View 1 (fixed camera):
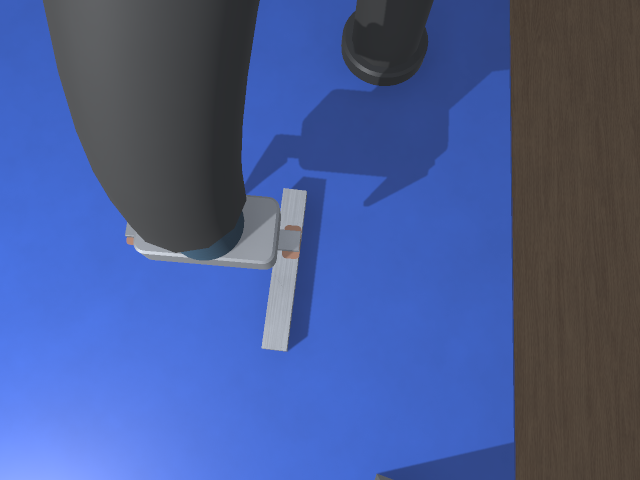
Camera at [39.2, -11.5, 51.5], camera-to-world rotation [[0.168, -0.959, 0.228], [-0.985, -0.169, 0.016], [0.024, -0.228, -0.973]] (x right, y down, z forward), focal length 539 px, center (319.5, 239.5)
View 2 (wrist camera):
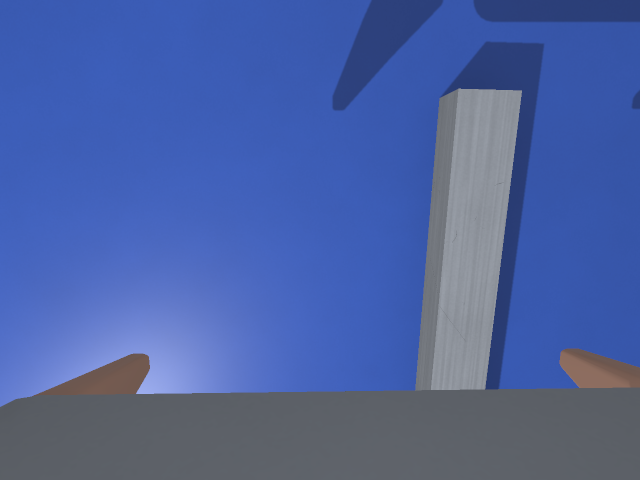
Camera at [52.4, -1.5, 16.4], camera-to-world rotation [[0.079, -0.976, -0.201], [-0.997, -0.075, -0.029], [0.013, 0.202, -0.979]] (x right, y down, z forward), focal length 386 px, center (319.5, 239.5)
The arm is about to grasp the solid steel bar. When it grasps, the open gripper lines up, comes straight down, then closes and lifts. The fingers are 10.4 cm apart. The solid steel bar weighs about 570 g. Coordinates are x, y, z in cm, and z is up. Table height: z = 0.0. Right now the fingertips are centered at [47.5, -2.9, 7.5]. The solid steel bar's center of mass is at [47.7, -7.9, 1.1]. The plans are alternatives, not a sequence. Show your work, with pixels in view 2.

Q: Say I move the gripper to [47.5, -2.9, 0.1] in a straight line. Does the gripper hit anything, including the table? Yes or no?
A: Path of the gripper's tip: [356, 360] to [338, 275]
Height above the table: 7.5 cm to 0.1 cm
After 5.4 cm, a finger hits the solid steel bar at [474, 285].
Answer: Yes

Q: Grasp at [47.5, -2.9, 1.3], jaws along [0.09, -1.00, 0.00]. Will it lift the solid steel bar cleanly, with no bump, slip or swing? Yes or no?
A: Open fingertips: [213, 284] and [466, 282]
Their height above the table: 1.3 cm
Way in: a finger hits the solid steel bar at [474, 285].
Answer: No

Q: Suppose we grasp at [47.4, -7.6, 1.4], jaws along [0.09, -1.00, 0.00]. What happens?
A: Open fingertips: [326, 297] and [577, 294]
Their height above the table: 1.4 cm
Way in: clear.
The fingers overlap it by 0.8 cm from their tips.
Width at the pads: 2.2 cm
Once gripped, the pads press on it head-on.
Weight: about 570 g
Center of mass: [458, 285], 0.4 cm horizontally from the middle of where it's gripped
The pads can hold that.
Answer: It's held firmly, and lifts cleanly.

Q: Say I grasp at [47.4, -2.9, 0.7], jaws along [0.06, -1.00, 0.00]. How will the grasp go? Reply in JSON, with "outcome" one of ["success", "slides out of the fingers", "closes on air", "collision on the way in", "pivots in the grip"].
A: Open fingertips: [215, 281] and [459, 285]
Their height above the table: 0.7 cm
Way in: a finger hits the solid steel bar at [472, 293].
Answer: {"outcome": "collision on the way in"}

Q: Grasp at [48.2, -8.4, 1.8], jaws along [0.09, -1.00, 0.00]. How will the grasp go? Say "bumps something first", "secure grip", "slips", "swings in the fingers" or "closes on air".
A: Open fingertips: [347, 283] and [608, 280]
Their height above the table: 1.8 cm
Way in: clear.
The fingers overlap it by 0.3 cm from their tips.
Width at the pads: 2.2 cm
Once gripped, the pads press on it head-on.
Weight: about 570 g
Center of mass: [458, 285], 0.4 cm horizontally from the middle of where it's gripped
The pads can hold that.
Answer: secure grip

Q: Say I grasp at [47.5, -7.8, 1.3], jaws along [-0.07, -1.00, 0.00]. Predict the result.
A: Open fingertips: [332, 275] and [576, 310]
Their height above the table: 1.3 cm
Way in: clear.
The fingers overlap it by 0.8 cm from their tips.
Width at the pads: 2.2 cm
Once gripped, the pads press on it about 5° from head-on.
Weight: about 570 g
Center of mass: [458, 285], 0.3 cm horizontally from the middle of where it's gripped
The pads can hold that.
Answer: It's held firmly, and lifts cleanly.
